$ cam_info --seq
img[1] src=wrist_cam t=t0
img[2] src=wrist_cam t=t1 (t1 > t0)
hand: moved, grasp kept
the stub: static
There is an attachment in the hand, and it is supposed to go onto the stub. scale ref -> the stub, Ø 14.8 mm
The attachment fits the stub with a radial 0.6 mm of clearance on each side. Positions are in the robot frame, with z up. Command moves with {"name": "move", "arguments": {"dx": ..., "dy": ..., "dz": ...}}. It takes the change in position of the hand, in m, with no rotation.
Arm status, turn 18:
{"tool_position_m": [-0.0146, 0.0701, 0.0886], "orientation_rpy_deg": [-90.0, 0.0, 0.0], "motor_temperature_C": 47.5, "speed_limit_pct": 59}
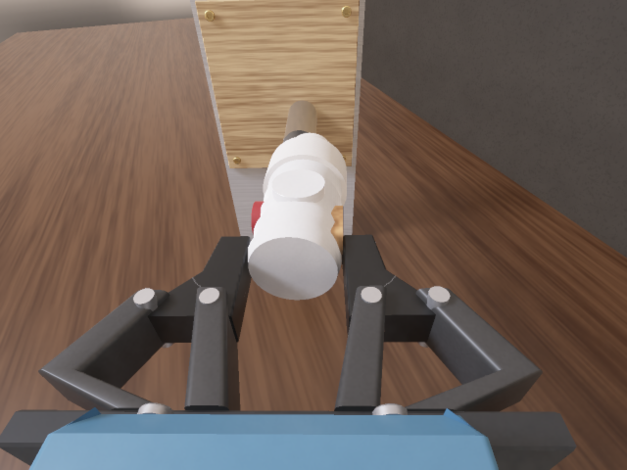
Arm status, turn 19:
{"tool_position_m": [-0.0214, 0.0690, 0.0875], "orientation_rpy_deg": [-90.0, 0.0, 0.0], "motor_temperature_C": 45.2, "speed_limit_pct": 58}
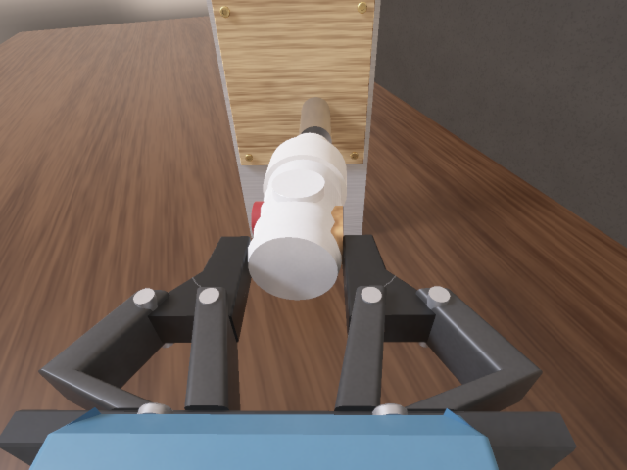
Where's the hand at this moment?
[-0.0214, 0.0690, 0.0875]
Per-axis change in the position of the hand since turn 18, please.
[-0.0068, -0.0011, -0.0011]
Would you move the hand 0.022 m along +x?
{"name": "move", "arguments": {"dx": 0.0220, "dy": 0.0000, "dz": 0.0000}}
